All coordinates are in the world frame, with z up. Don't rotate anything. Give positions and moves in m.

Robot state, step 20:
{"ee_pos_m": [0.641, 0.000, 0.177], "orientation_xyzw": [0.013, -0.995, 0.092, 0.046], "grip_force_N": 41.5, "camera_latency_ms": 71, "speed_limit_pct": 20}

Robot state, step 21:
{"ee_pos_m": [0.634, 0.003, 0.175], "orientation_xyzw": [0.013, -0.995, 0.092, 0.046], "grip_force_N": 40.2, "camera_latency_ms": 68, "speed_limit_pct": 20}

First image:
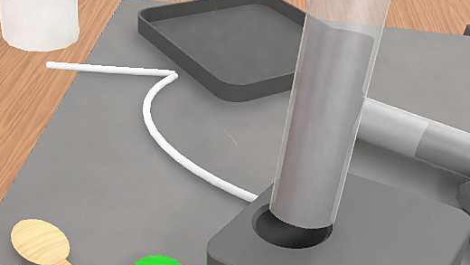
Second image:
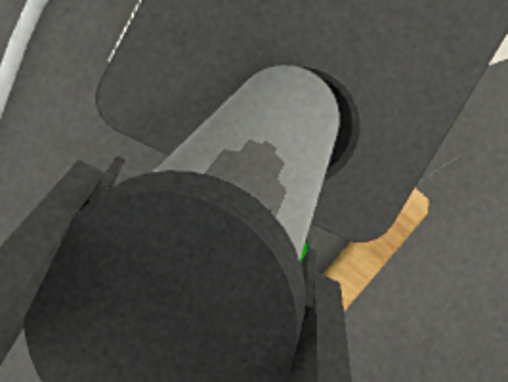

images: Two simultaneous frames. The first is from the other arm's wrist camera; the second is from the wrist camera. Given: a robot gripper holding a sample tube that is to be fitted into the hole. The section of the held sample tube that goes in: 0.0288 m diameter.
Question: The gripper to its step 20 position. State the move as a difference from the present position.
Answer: [0.007, -0.003, 0.002]
